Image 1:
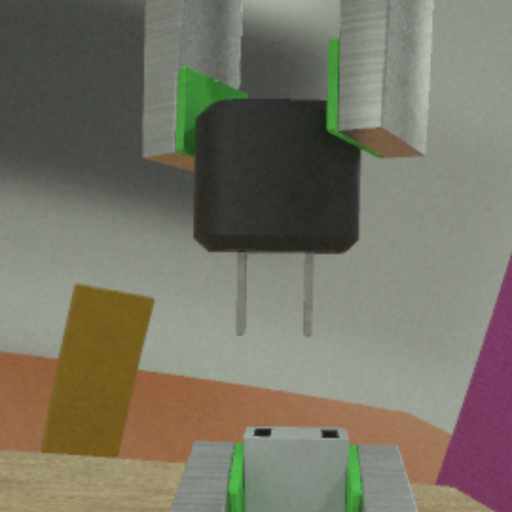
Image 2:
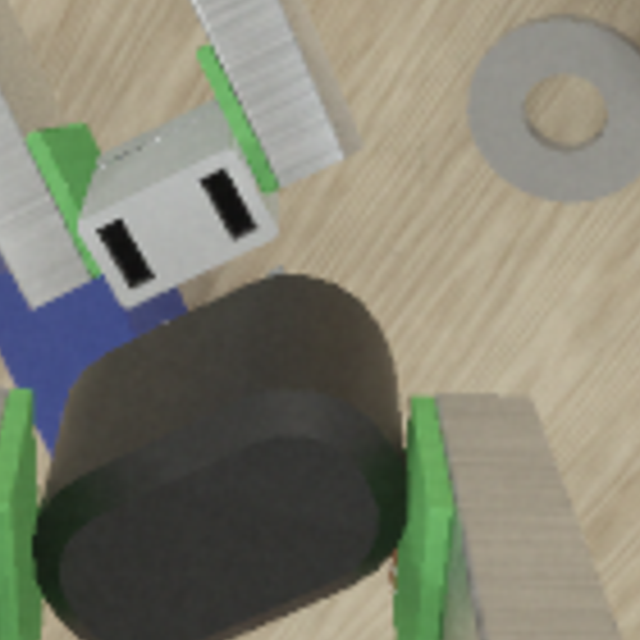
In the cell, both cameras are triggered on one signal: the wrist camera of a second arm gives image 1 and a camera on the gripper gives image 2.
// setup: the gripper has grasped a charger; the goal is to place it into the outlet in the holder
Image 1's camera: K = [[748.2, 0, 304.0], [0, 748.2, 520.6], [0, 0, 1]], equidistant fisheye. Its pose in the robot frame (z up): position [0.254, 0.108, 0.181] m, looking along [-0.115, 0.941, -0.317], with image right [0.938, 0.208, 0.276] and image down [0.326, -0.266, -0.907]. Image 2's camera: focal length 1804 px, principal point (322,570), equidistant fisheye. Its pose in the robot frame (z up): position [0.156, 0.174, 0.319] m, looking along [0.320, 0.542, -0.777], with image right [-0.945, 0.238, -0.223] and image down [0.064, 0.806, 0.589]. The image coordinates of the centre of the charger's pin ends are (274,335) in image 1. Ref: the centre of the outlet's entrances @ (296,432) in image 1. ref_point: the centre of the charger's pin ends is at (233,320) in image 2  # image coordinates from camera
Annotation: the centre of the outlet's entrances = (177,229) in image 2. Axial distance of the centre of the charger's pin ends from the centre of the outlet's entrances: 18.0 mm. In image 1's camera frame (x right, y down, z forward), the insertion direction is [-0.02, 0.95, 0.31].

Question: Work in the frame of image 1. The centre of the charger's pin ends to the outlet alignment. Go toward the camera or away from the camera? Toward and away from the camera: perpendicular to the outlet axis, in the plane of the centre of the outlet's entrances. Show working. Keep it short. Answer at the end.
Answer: Image 1: tip at (274,335), outlet at (296,432)
Image 2: tip at (233,320), outlet at (177,229)
Let g be the gap along the axis, d the offset away from image 1's camera, and s the offset to the right in image 1
s ≈ -4.5 mm
In image 1 it looks 18.8 mm out along the axis: 0.98 g + 0.2 d = 18.8
In image 2 it looks 8.0 mm out along the axis: 0.36 g + 0.74 d + 0.57 s = 8.0
Solving: g = 18.1 mm, d = 5.5 mm
So: toward
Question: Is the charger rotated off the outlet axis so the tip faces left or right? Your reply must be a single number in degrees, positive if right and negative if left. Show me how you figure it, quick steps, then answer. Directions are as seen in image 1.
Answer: Tip at (274,335)
30 mm back along its center line: (277,180)
If it were straight, that would be at (277,180)
The difference has a component of 0.0 px left
At about 5.31 px/mm, that's 0.0 / 5.31 = 0.0 mm
Its rear end leans asin(0.0 / 30) = 0° that way
So: 0
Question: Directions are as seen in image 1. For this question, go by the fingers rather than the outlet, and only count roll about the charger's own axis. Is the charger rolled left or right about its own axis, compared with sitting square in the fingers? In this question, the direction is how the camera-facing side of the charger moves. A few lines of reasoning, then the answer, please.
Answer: Across its tip, its midline runs from (237,334) to (311,335)
Square in the fingers, that would run from (243,333) to (306,337)
So it's rolled about 29° right
So: right
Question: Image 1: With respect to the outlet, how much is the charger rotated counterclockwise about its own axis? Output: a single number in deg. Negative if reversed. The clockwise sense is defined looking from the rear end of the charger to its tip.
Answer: 1
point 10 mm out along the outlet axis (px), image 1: (297,380)
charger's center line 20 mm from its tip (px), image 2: (226,408)
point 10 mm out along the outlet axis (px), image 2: (171,263)
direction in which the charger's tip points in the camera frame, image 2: [-0.01, -0.52, 0.85]
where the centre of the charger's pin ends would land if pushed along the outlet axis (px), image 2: (238,254)
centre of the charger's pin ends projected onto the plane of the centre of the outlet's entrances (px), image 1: (272,426)
